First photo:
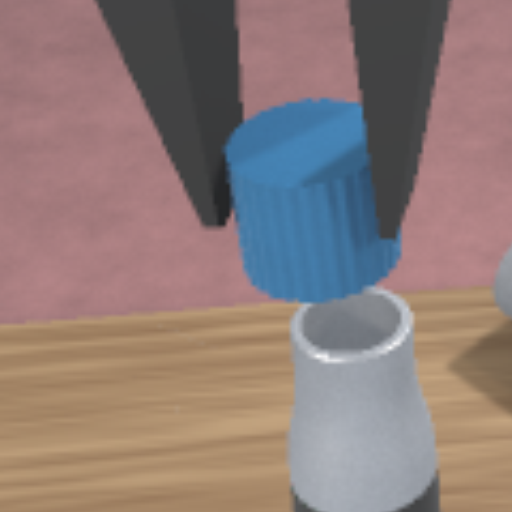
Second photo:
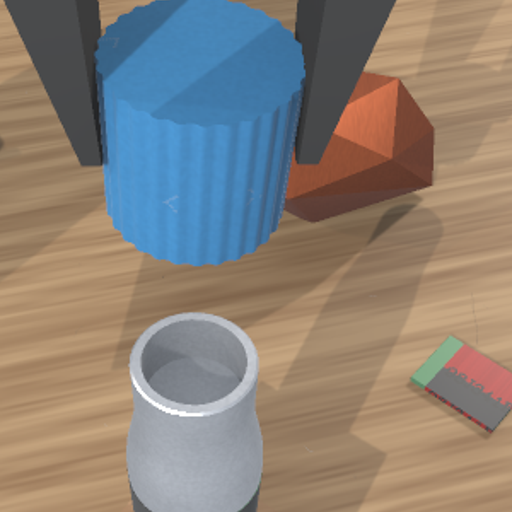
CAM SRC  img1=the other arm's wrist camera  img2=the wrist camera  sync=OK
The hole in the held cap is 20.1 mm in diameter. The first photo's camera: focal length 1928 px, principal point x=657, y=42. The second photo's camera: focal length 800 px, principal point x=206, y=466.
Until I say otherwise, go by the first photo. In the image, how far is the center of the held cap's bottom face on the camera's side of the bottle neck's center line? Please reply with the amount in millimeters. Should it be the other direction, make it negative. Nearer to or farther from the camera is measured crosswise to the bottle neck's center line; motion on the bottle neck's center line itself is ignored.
+10.1
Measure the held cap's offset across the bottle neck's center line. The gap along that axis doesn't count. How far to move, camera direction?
10.1 mm away from the camera.
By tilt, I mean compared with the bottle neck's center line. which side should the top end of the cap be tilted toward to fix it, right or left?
right
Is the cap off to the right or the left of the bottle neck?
It's off to the left.
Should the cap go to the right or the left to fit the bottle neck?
It should go to the right.
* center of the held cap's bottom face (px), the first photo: x=323, y=254
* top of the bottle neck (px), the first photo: x=350, y=320
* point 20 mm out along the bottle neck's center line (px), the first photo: x=342, y=219
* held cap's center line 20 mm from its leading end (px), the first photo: x=307, y=143
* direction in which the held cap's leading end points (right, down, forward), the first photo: [0.03, 0.86, 0.50]
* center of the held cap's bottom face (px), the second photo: x=194, y=200
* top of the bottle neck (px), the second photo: x=194, y=360
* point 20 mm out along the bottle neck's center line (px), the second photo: x=193, y=265
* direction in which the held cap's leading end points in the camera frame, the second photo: [-0.05, 0.50, 0.87]
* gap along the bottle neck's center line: 21.0 mm
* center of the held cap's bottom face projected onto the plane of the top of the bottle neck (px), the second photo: x=195, y=306
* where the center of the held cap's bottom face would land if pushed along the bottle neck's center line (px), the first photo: x=333, y=363
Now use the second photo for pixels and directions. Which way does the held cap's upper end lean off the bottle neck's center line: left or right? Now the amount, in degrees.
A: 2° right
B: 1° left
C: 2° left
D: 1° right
A
